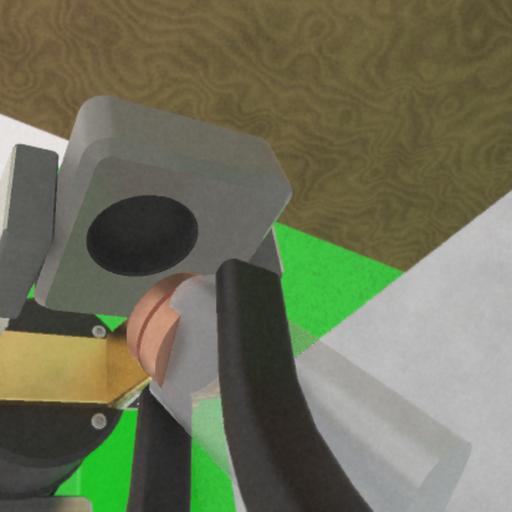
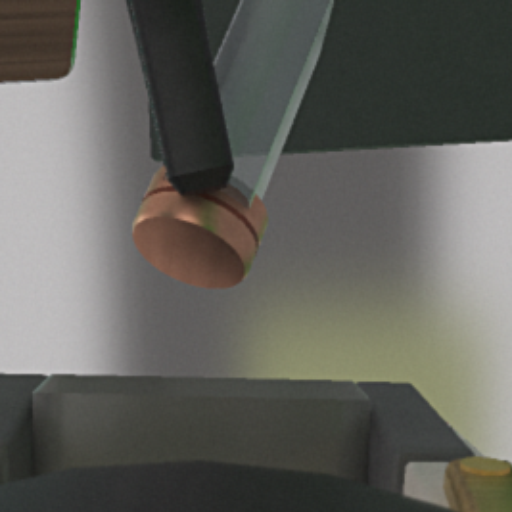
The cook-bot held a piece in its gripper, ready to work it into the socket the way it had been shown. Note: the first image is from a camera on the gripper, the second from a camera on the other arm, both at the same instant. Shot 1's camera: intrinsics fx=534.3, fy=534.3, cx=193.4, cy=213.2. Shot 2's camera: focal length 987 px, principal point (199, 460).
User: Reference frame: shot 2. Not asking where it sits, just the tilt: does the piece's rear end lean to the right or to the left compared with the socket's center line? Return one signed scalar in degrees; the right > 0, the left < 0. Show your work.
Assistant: Tip at (188, 254)
30 mm back along its center line: (256, 89)
If it were straight, that would be at (193, 35)
The difference has a component of 68.4 px to the right
At about 6.93 px/mm, that's 68.4 / 6.93 = 9.9 mm
Its rear end leans asin(9.9 / 30) = 19° that way, so its tip points to the left
So: 19
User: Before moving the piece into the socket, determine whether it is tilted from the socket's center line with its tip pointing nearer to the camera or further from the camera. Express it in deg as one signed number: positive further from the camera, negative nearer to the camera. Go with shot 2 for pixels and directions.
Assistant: -23
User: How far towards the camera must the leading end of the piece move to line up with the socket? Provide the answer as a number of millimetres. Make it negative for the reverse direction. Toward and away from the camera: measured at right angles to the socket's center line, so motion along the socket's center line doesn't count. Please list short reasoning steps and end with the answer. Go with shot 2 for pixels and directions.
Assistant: Shot 2: tip at (188, 254), socket at (166, 378)
Shot 1: tip at (169, 318), socket at (143, 238)
Let g be the gap along the axis, d the offset away from shot 2's camera, and s the offset to the right in shot 2
s ≈ 2.7 mm
In shot 2 it looks 17.4 mm out along the axis: 1.0 g - 0.01 d = 17.4
In shot 1 it looks 13.9 mm out along the axis: 0.71 g - 0.64 d + 0.31 s = 13.9
Solving: g = 17.4 mm, d = -1.1 mm
So: -1.1
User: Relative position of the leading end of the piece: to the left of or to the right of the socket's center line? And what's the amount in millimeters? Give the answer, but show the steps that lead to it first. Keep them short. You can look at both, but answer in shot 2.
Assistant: Tip at (188, 254), socket at (166, 378)
Gap along the axis ≈ 17.4 mm
Pushed straight in, it lands at (185, 378)
Its miss has a component of 19.2 px to the right
Scale that way ≈ 7.02 px/mm
Offset = 19.2 / 7.02 = 2.7 mm
So: Right, 2.7 mm
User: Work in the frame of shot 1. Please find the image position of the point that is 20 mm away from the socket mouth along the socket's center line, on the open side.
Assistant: (159, 324)
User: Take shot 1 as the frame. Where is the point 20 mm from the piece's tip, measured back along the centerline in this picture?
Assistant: (250, 388)
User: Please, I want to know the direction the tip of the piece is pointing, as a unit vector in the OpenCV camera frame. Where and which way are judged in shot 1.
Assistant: [-0.61, -0.36, 0.71]
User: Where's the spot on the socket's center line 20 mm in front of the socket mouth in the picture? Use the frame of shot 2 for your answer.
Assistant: (169, 236)
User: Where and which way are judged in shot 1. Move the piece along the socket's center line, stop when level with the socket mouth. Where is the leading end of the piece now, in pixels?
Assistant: (154, 245)
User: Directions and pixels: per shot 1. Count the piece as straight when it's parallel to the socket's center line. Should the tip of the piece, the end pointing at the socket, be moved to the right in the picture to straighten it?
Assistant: Yes
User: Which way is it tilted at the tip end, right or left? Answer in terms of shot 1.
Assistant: left
